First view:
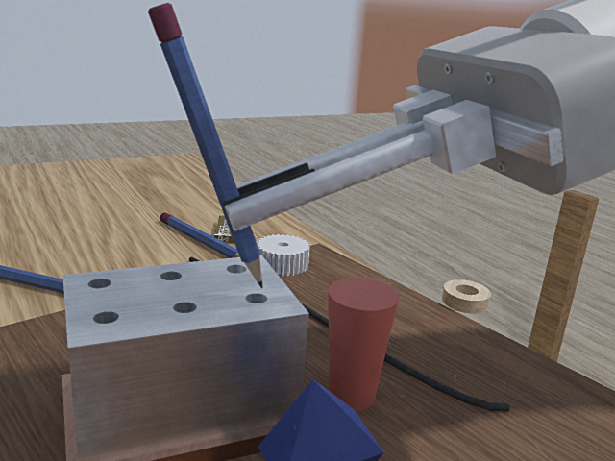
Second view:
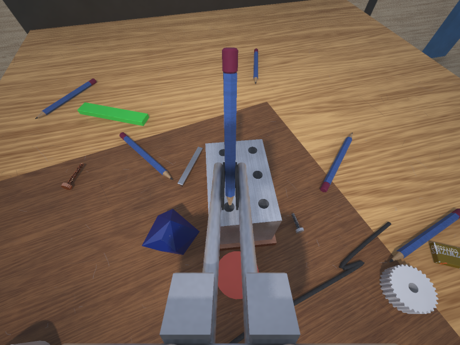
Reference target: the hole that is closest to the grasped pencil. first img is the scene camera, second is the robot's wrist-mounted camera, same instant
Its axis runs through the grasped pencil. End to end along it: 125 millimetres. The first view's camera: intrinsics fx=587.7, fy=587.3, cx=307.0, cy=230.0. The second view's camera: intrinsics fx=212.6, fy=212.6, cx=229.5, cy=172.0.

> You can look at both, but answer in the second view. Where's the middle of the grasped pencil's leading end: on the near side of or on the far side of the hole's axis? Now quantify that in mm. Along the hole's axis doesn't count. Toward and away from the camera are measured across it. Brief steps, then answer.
The second view: bottom at [230, 207], hole at [229, 206]
The first view: bottom at [262, 287], hole at [256, 298]
Let g be the gap along the axis, d the offset away from the second view's camera, and s the offset to the right in the second view
s ≈ 0.9 mm
In the second view it looks -0.5 mm out along the axis: 0.41 g + 0.91 d = -0.5
In the first view it looks 4.8 mm out along the axis: 0.89 g - 0.12 d + 0.45 s = 4.8
Solving: g = 4.6 mm, d = -2.6 mm
Answer: 2.6 mm to the near side

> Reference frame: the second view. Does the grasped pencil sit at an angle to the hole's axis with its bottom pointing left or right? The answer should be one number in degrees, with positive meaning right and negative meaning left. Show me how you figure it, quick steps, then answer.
Bottom at [230, 207]
50 mm back along its center line: [230, 161]
If it were straight, that would be at [229, 178]
The difference has a component of 0.8 px right
At about 1.35 px/mm, that's 0.8 / 1.35 = 0.6 mm
Its rear end leans asin(0.6 / 50) = 1° that way, so its bottom points left
Answer: -1

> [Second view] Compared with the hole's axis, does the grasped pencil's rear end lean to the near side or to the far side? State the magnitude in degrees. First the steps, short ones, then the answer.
If it were straight, the grasped pencil would be seen about 24° from end-on
It's seen about 45° from end-on
Its rear end leans 45 - 24 = 21° to the far side, so its bottom points to the near side
Answer: 21° to the far side
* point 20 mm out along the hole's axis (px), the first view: [258, 258]
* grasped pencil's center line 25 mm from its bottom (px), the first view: [245, 241]
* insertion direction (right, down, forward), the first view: [-0.07, 0.93, 0.36]
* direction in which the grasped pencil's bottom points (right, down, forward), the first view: [0.27, 0.86, 0.43]
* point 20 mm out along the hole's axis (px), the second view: [228, 197]
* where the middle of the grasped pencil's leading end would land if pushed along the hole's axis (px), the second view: [230, 209]
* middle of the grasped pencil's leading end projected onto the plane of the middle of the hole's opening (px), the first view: [261, 296]

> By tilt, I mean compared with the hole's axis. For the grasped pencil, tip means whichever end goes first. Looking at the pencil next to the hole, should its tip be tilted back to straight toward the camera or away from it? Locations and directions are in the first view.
Its tip should be tilted back toward the camera.

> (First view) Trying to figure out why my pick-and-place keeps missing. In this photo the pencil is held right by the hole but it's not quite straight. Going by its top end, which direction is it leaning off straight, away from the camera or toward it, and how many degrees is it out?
Toward the camera, 5°
